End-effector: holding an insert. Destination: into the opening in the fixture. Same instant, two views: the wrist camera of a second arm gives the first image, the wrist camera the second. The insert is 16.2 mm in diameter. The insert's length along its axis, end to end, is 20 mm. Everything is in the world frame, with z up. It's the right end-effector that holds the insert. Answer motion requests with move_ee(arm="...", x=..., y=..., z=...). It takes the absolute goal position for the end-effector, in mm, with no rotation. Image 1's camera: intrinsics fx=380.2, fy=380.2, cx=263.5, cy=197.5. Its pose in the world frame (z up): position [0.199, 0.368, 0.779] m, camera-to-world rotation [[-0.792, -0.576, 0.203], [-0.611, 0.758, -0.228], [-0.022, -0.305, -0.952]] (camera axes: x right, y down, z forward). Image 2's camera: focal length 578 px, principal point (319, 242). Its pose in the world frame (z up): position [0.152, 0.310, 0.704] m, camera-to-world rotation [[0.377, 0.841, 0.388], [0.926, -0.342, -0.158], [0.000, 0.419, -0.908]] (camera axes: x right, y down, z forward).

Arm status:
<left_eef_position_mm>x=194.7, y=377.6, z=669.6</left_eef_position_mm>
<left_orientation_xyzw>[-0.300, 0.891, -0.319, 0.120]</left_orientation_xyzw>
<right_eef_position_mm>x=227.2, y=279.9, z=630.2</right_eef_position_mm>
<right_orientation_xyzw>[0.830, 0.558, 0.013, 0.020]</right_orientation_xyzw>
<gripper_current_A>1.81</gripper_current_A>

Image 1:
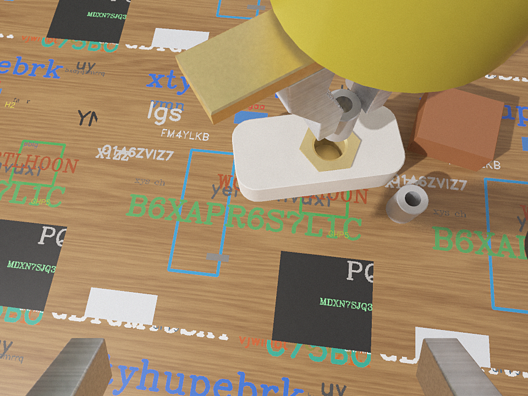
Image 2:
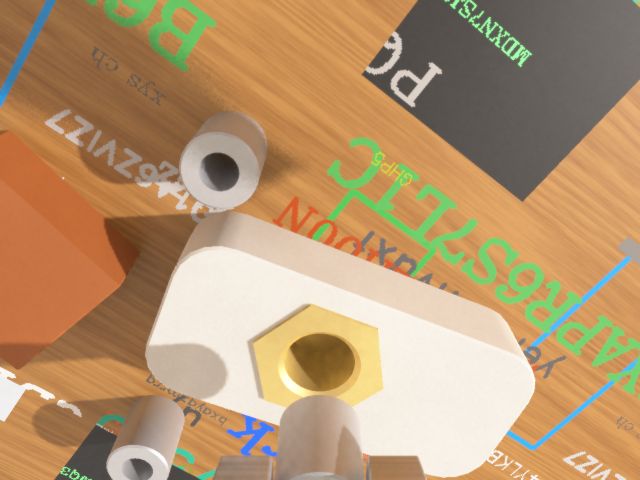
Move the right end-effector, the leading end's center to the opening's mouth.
move_ee(arm="right", x=227.2, y=279.9, z=610.5)
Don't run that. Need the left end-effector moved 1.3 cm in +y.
move_ee(arm="left", x=194.7, y=390.6, z=669.6)
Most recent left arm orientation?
[-0.300, 0.891, -0.319, 0.120]
